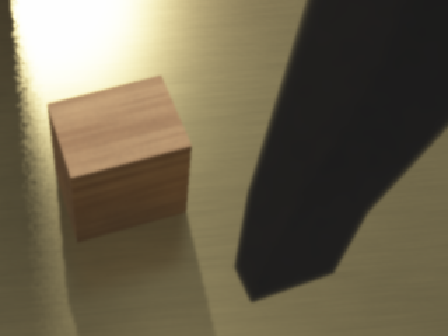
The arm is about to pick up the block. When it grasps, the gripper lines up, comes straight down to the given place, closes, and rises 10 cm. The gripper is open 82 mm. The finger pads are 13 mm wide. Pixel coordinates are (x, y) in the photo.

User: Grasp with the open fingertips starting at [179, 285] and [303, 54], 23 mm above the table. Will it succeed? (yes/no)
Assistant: no
